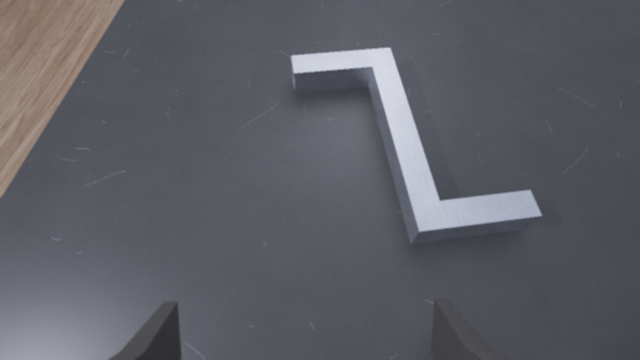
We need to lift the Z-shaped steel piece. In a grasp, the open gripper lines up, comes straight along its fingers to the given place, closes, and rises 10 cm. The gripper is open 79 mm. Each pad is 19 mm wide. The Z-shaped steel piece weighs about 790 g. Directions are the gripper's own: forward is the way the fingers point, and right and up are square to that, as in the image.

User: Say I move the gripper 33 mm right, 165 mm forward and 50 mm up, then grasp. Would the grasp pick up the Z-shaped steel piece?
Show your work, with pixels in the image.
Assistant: Open fingertips: (298, 131) and (409, 131)
Their height above the table: 10 mm
Way in: a finger hits the Z-shaped steel piece at (422, 148).
Answer: No.
